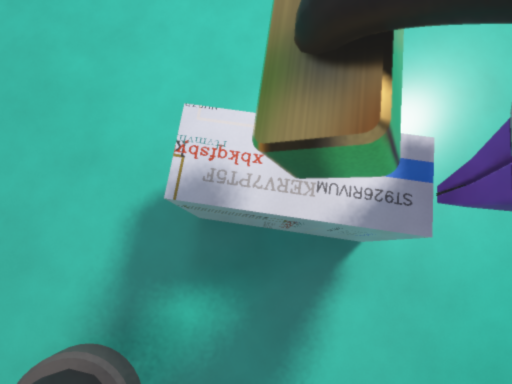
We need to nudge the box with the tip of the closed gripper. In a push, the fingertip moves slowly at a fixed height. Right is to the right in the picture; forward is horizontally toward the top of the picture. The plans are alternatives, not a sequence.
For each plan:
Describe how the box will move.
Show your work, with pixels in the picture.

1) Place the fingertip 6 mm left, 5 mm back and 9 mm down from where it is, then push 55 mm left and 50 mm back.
Center of mass: [291, 186]
Path: [430, 208] to [340, 298]
Looking along the push, its line passes 65 mm left of the center of mass.
Pushing on the left turns it clockwise.
Answer: It slides, and turns clockwise by about 35° (seen from above).

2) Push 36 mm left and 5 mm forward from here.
Center of mass: [291, 186]
Path: [450, 196] to [384, 187]
The line of the push goes through the center of mass.
That leaves almost no lever to turn it.
Answer: It slides along with almost no turn.
